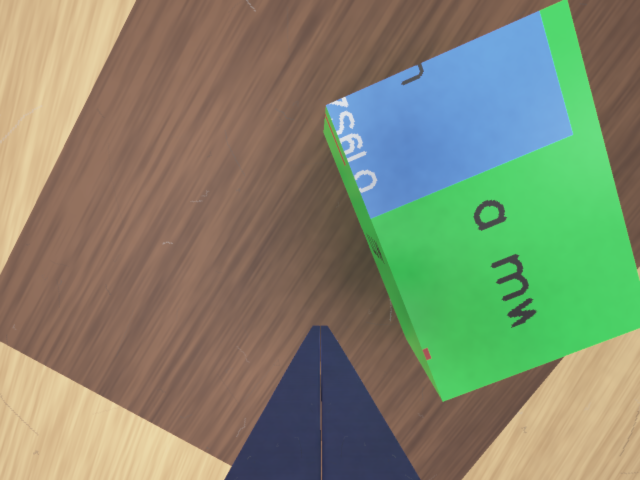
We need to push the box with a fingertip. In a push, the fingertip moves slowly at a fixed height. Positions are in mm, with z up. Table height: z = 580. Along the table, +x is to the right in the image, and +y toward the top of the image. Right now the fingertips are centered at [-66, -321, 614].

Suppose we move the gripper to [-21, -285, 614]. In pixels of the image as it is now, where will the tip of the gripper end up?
[461, 234]

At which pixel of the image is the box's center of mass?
[464, 215]

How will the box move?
It slides along with almost no turn.

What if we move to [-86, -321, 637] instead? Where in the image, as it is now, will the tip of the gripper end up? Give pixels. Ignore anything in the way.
[248, 378]

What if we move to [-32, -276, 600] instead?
[413, 204]

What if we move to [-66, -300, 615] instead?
[320, 280]

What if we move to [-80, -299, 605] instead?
[280, 270]

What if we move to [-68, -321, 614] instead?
[316, 338]

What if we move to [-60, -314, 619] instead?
[341, 327]
